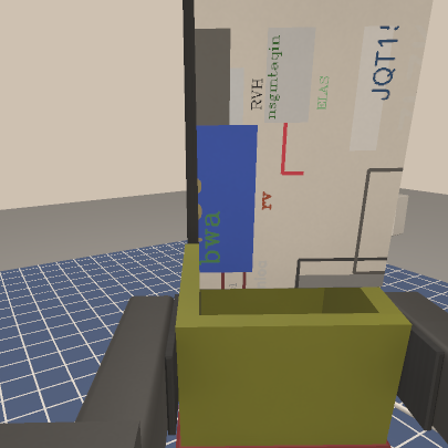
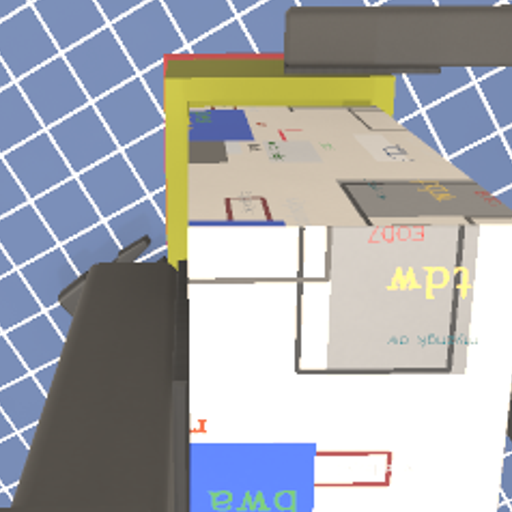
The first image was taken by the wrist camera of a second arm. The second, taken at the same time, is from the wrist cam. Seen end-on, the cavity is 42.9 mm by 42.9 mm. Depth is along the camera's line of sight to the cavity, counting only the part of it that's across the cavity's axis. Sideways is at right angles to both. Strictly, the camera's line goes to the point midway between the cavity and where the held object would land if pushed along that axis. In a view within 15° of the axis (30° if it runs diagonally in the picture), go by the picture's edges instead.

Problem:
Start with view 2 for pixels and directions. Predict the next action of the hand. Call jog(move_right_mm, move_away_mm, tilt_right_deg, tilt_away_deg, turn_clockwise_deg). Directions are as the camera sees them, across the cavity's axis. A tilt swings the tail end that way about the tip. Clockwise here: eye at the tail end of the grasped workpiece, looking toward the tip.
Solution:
jog(0.0, 0.0, 0, 0, 0)
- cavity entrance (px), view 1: [274, 275]
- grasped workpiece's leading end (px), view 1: [276, 254]
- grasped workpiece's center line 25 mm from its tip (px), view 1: [281, 163]
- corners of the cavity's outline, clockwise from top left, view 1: [200, 249], [329, 247], [379, 313], [198, 315]
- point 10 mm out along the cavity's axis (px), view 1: [276, 242]
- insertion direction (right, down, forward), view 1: [0.01, 0.92, 0.40]
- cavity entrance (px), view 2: [277, 188]
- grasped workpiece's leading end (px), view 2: [280, 196]
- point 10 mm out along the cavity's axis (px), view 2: [282, 200]
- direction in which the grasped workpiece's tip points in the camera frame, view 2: [-0.01, -0.28, 0.96]
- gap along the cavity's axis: 6.6 mm
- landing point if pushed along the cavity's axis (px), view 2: [277, 188]
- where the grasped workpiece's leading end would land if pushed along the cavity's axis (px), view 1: [274, 275]
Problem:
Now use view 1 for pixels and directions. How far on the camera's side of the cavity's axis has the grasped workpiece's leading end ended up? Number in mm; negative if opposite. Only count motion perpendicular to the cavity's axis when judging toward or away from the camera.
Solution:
0.0
